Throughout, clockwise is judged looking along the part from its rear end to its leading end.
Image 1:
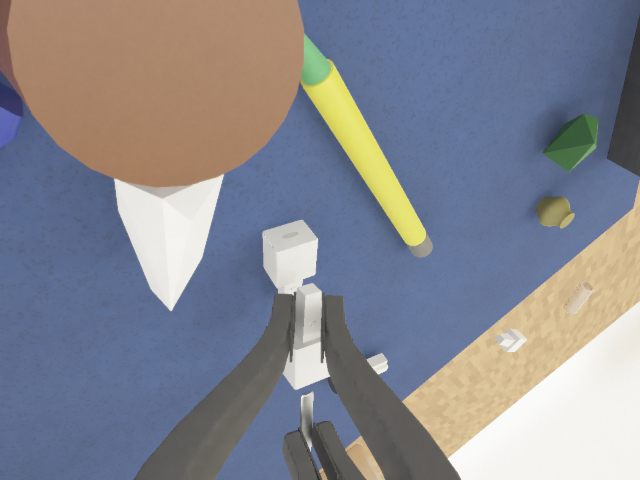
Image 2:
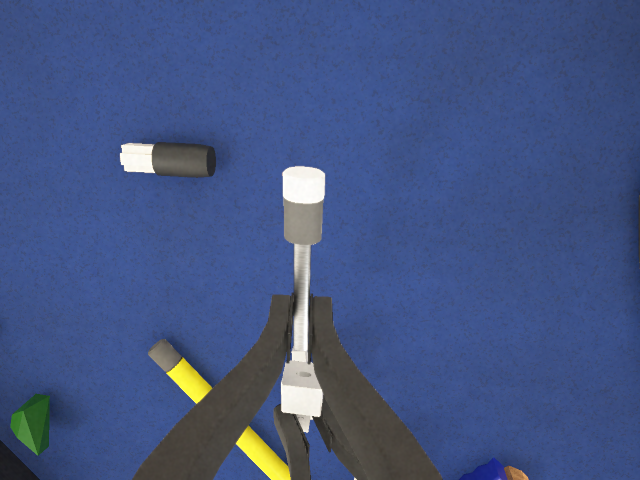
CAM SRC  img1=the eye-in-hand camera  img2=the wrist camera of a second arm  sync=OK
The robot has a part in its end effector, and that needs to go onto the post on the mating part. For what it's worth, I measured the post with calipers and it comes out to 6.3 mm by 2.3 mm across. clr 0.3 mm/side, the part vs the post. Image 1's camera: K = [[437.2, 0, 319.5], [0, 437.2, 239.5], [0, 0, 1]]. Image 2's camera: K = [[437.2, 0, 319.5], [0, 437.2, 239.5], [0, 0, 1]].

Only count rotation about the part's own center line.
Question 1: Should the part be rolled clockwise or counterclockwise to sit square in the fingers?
clockwise

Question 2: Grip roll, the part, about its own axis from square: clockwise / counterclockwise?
counterclockwise
